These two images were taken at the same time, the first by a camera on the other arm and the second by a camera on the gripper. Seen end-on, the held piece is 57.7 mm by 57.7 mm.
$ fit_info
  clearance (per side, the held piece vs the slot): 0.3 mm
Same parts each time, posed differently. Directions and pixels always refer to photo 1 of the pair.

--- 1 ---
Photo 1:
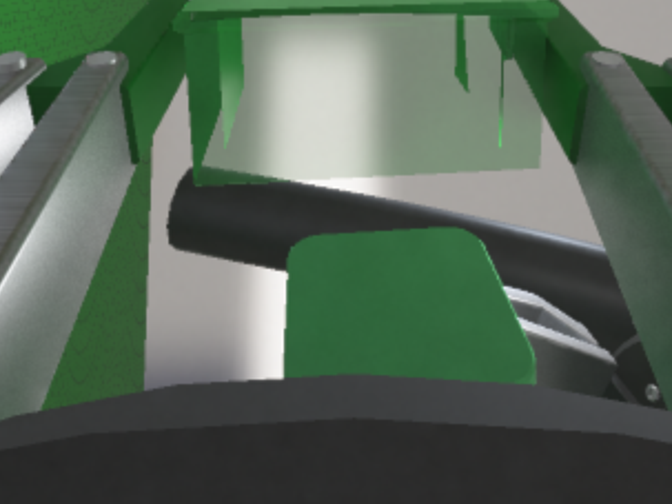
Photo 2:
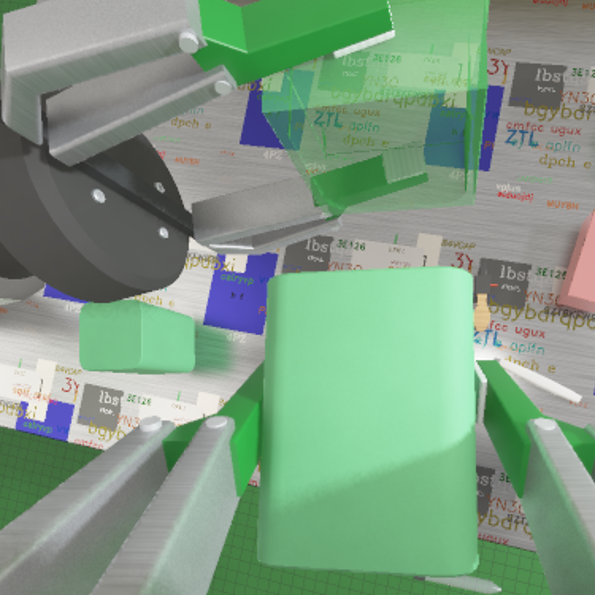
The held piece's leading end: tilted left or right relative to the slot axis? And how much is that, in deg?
0°

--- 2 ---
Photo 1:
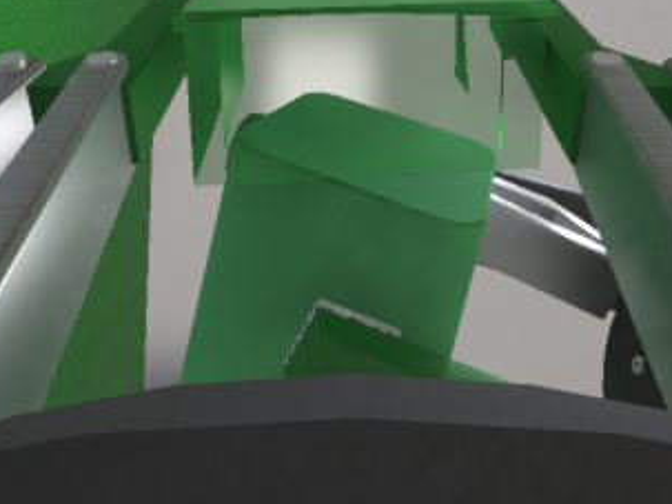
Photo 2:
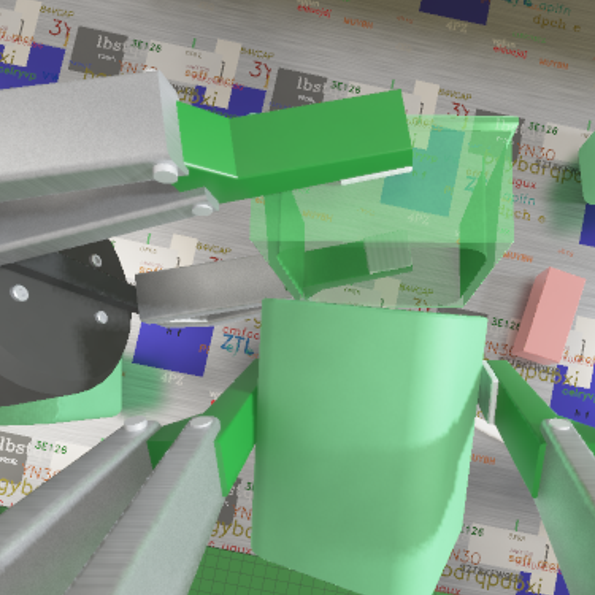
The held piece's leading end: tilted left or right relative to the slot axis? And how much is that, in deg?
right, 14°

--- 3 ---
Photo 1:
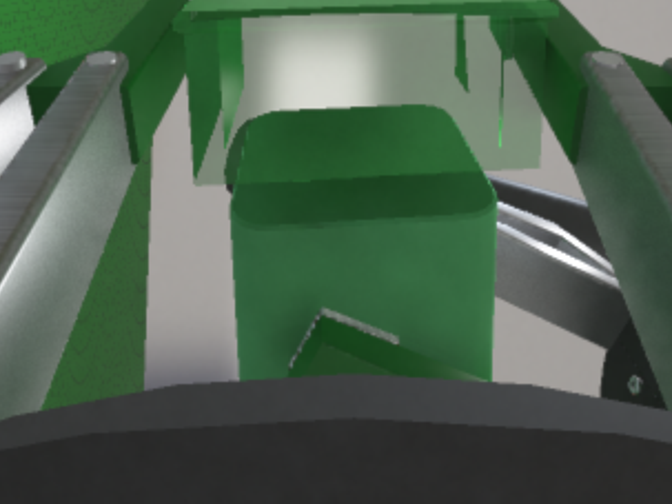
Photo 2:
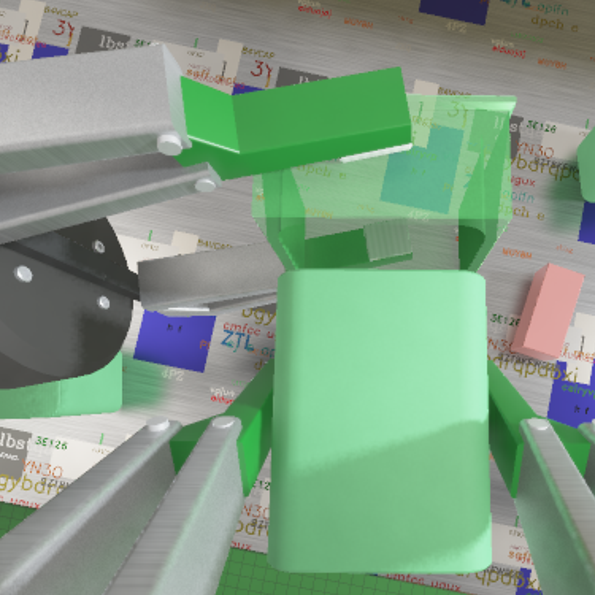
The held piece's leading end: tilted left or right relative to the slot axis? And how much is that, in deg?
0°

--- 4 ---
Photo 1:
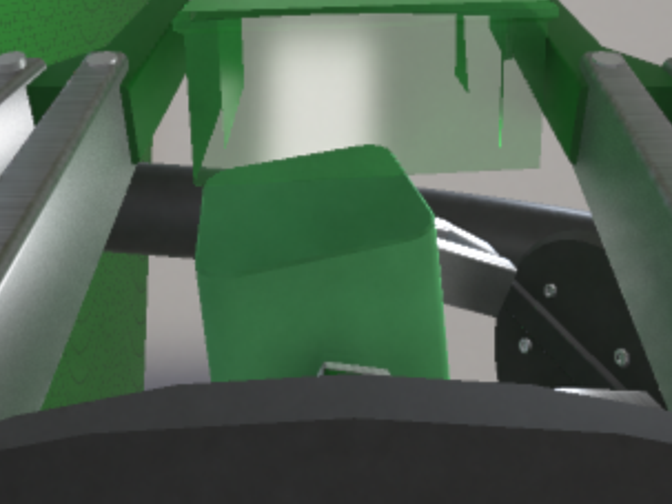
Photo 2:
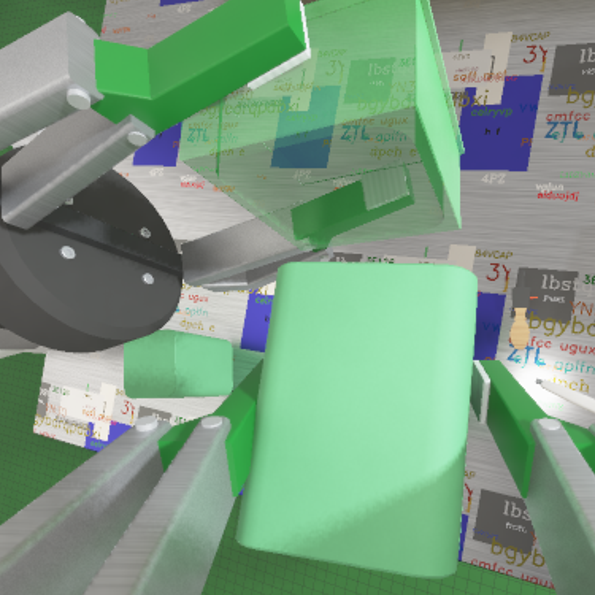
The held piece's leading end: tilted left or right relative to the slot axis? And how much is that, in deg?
left, 5°
